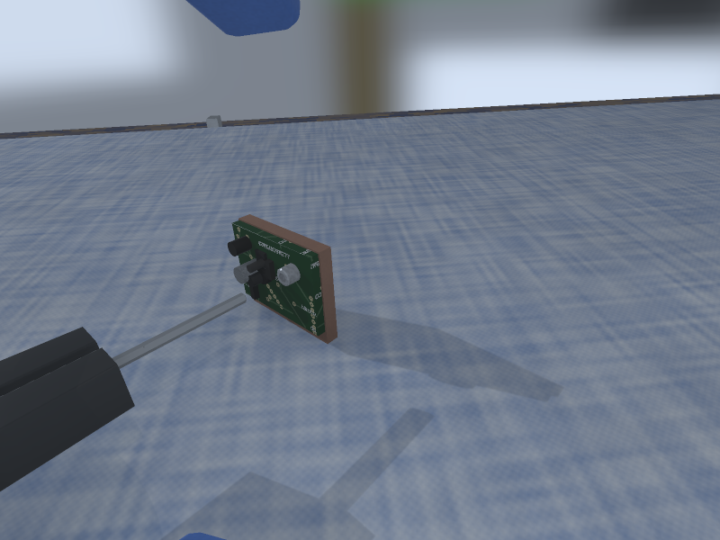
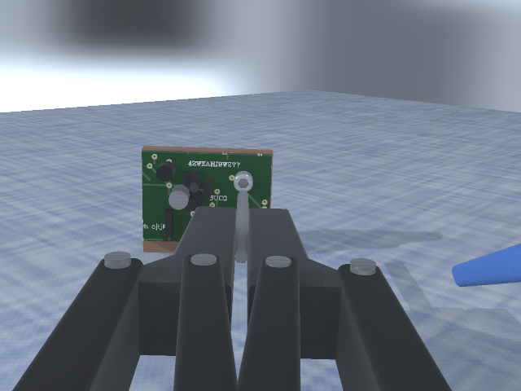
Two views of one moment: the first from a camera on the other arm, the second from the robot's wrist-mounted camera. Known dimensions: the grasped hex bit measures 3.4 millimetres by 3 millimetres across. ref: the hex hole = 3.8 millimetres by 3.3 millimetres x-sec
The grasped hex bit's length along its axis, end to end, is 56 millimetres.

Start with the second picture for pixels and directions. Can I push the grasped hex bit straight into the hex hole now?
Yes. It's lined up and straight, so push it straight in.
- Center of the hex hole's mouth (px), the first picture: [282, 277]
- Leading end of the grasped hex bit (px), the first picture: [244, 297]
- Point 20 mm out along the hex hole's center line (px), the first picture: [231, 304]
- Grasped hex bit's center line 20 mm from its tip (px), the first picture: [185, 327]
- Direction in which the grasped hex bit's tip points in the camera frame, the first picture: [0.67, -0.39, 0.63]
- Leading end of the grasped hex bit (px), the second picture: [243, 194]
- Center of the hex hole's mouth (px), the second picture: [243, 183]
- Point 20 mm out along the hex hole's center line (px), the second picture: [242, 198]
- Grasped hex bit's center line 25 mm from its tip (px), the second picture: [242, 217]
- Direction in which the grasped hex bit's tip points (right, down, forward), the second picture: [-0.02, -0.26, 0.97]
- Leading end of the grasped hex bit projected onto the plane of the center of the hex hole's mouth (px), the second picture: [243, 183]
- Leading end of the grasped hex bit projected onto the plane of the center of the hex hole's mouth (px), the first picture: [282, 277]
